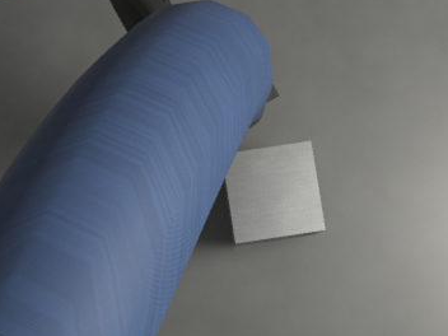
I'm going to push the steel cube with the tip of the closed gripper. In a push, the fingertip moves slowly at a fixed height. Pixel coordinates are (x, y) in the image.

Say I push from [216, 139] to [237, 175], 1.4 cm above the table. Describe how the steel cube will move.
It slides, and turns counterclockwise by about 10° (seen from above).
